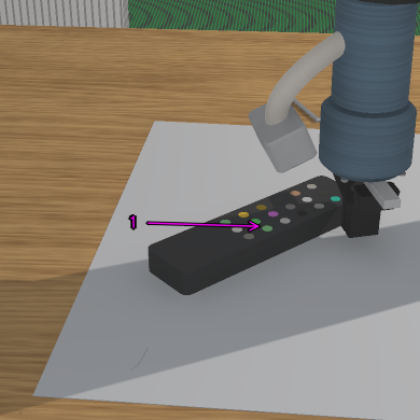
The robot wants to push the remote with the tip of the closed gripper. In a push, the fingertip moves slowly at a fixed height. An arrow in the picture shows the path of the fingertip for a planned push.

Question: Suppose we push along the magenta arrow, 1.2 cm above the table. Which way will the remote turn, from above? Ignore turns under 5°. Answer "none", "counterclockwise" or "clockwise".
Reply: counterclockwise
